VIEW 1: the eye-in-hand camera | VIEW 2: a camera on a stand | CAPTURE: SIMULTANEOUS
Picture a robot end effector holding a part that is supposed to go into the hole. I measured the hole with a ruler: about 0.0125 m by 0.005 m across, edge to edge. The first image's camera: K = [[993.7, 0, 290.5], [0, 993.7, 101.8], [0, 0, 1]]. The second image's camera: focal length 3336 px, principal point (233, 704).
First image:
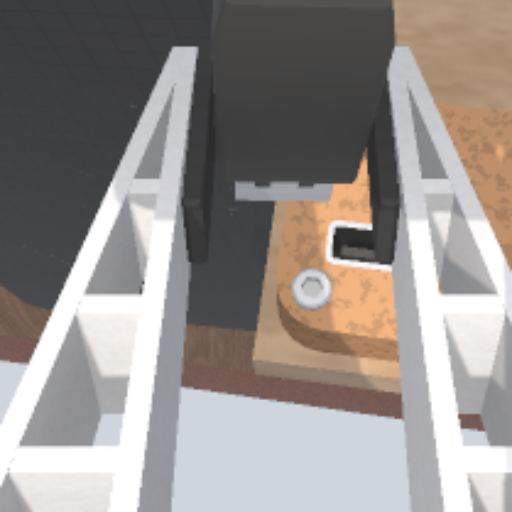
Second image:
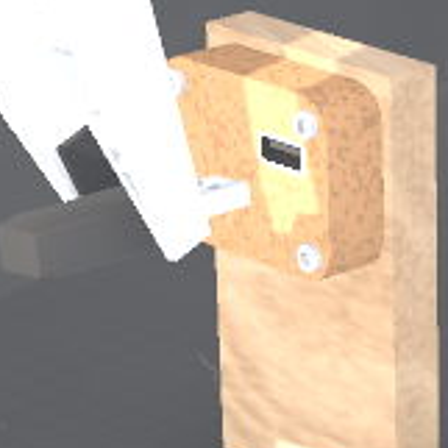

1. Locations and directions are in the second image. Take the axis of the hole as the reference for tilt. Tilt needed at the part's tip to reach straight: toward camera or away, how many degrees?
Away, 3°

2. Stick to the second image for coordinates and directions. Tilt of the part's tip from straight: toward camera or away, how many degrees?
Toward, 3°

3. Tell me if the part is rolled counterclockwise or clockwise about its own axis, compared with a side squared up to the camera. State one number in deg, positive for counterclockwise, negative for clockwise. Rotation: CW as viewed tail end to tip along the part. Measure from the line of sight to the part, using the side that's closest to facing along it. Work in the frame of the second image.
-15

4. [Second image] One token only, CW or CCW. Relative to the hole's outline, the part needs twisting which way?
CW

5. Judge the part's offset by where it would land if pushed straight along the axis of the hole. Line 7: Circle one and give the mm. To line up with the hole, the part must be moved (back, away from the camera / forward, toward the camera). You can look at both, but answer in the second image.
Back, away from the camera, 13 mm

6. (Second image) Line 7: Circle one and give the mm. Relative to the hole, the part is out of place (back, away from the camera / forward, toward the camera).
Forward, toward the camera, 13 mm
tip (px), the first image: (282, 185)
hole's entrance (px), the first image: (375, 247)
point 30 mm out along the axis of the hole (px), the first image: (393, 170)
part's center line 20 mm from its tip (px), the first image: (290, 115)
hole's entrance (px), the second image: (281, 153)
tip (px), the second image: (232, 189)
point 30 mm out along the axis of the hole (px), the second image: (161, 187)
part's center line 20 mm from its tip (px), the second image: (145, 214)
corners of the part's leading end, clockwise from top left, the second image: (212, 175), (248, 181), (251, 204), (215, 197)
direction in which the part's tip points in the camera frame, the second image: [0.81, -0.31, 0.50]
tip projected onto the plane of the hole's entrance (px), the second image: (325, 163)
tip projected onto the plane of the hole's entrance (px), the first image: (283, 242)
